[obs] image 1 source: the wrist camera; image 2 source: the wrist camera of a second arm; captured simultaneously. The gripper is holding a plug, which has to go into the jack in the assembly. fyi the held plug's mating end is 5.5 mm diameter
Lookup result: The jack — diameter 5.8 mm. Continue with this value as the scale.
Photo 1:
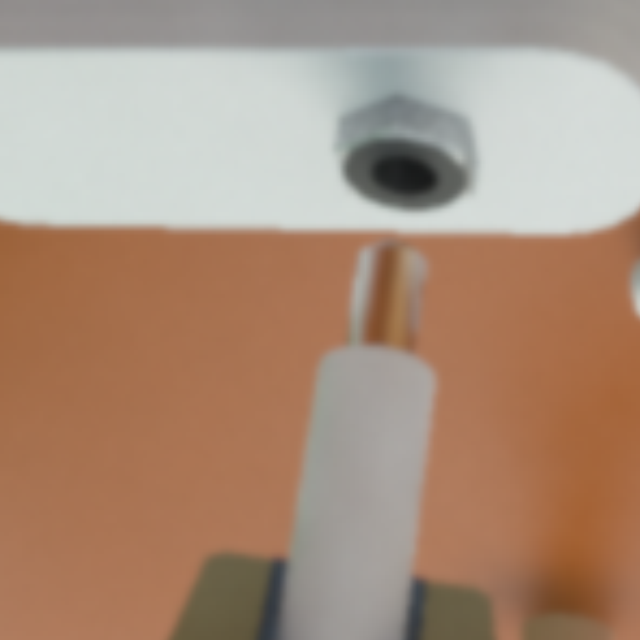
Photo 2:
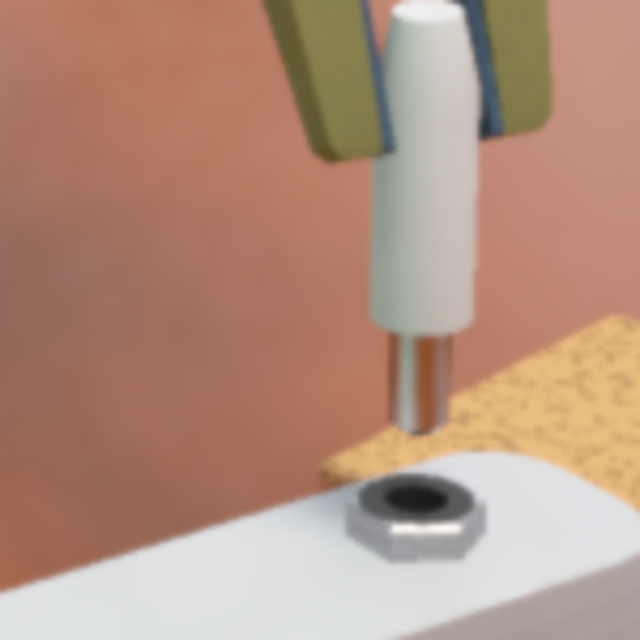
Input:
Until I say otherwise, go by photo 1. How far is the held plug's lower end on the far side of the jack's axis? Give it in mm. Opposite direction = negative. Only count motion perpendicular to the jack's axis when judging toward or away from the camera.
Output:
0
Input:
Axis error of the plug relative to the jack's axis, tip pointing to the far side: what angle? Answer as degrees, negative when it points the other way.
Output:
0
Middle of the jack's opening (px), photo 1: (404, 175)
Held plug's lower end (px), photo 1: (393, 253)
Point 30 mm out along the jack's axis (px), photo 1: (356, 509)
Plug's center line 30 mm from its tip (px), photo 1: (344, 605)
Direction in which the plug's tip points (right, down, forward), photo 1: [0.11, -0.89, 0.44]
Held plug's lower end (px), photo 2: (418, 426)
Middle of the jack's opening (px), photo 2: (416, 499)
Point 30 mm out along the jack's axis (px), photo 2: (422, 195)
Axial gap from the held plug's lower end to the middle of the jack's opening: 7 mm
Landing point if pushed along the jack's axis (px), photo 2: (417, 500)
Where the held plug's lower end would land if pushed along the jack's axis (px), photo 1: (404, 176)
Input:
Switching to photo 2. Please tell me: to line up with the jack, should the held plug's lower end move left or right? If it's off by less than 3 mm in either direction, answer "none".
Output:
none
